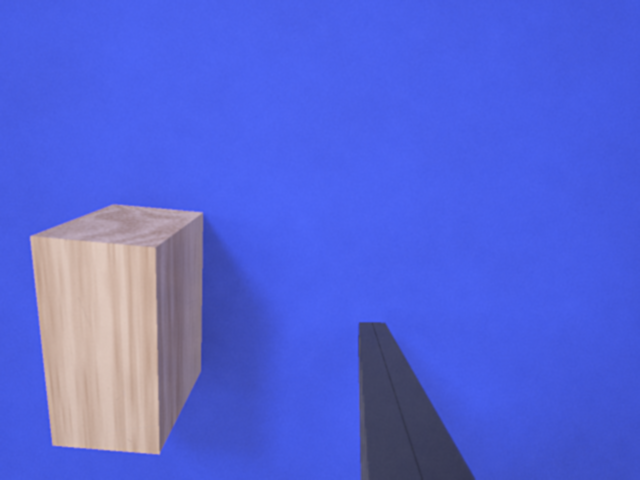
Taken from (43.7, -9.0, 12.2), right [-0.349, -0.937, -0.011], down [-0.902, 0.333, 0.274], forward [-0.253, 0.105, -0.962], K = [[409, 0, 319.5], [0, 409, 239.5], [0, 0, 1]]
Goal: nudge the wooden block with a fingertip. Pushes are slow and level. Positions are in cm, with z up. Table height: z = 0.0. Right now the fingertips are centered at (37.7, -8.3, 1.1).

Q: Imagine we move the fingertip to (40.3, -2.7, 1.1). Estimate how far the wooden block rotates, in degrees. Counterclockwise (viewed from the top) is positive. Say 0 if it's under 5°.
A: 0

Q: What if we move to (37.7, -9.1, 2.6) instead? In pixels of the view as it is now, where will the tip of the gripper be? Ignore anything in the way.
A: (408, 345)

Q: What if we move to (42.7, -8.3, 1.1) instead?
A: (310, 169)
